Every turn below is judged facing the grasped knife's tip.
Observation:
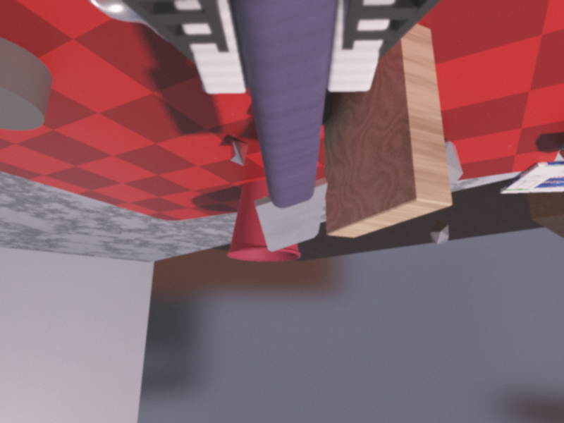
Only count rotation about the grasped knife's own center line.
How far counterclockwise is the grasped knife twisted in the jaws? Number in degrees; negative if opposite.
-19
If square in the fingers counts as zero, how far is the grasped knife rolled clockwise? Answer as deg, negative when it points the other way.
19
